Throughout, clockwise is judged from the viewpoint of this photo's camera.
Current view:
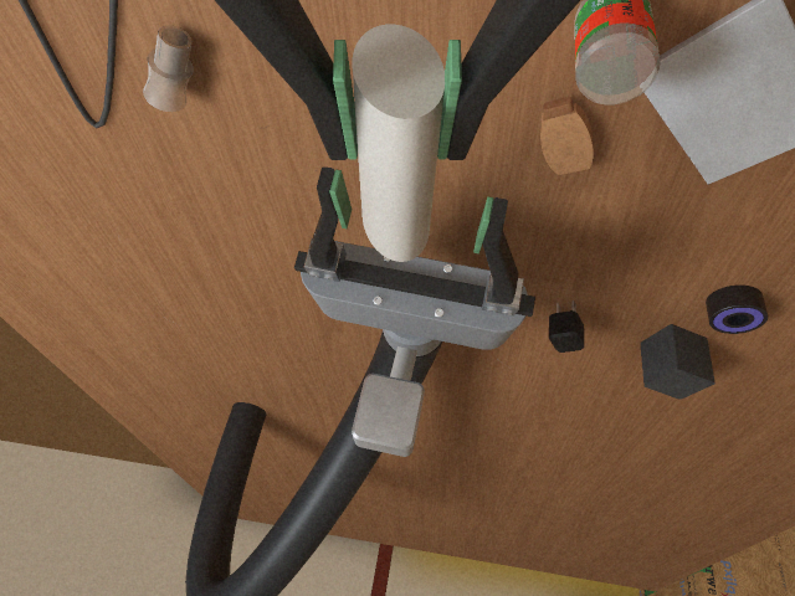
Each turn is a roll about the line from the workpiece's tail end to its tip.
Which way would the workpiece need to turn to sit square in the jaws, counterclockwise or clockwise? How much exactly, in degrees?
10.6 degrees clockwise
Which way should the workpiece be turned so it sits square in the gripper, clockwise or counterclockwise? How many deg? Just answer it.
10.6 degrees clockwise
